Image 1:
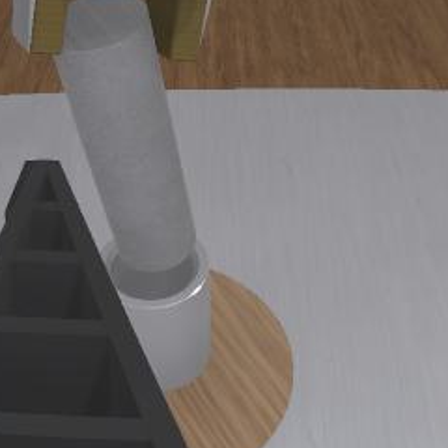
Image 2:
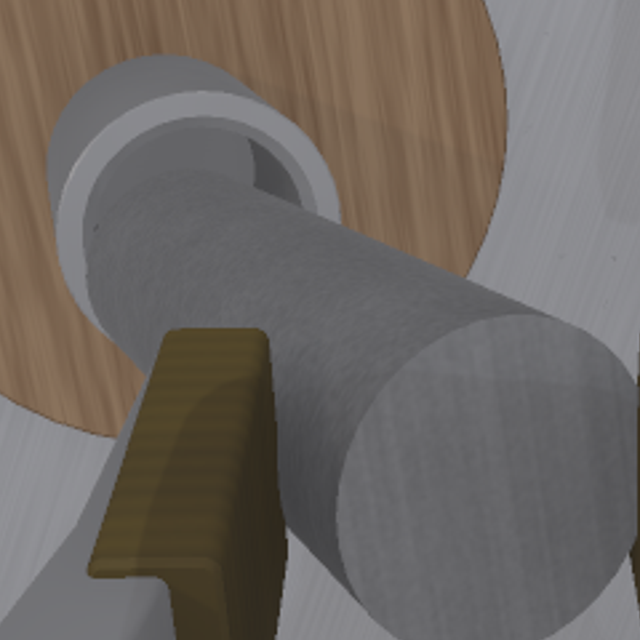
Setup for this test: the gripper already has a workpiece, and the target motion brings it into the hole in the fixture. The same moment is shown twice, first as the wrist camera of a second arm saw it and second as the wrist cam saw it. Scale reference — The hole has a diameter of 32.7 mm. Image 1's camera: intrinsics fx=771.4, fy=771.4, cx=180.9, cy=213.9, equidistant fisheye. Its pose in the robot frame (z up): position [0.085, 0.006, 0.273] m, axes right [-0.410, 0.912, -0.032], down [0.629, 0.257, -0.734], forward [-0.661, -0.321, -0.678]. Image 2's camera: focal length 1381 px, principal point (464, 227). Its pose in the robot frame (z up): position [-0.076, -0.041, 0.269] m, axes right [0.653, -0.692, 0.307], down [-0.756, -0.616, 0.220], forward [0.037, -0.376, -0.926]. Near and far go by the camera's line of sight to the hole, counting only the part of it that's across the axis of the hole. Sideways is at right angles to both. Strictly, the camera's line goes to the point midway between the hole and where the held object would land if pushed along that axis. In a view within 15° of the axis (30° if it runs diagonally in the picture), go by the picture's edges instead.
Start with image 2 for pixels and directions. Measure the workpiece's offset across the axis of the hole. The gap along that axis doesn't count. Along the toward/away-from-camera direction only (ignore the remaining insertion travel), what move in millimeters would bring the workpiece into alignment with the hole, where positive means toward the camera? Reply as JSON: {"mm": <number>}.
{"mm": 1.7}

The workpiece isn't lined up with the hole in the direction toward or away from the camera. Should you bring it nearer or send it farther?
Nearer

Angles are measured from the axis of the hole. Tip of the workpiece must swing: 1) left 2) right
2

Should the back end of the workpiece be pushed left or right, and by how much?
Left, 9°

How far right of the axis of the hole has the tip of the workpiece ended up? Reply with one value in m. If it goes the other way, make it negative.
-0.0046

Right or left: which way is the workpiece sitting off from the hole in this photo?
left
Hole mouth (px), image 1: (151, 264)
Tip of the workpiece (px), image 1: (156, 240)
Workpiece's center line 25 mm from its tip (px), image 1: (144, 196)
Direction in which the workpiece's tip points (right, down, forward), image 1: [0.15, 0.66, 0.74]
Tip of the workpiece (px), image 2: (189, 269)
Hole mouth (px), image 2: (203, 232)
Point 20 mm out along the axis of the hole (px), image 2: (222, 263)
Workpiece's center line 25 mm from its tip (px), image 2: (238, 303)
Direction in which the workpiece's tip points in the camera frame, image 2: [-0.44, -0.16, 0.88]
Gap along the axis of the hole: 0.0088 m
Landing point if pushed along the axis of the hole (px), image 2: (182, 255)
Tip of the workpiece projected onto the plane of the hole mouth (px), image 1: (157, 256)
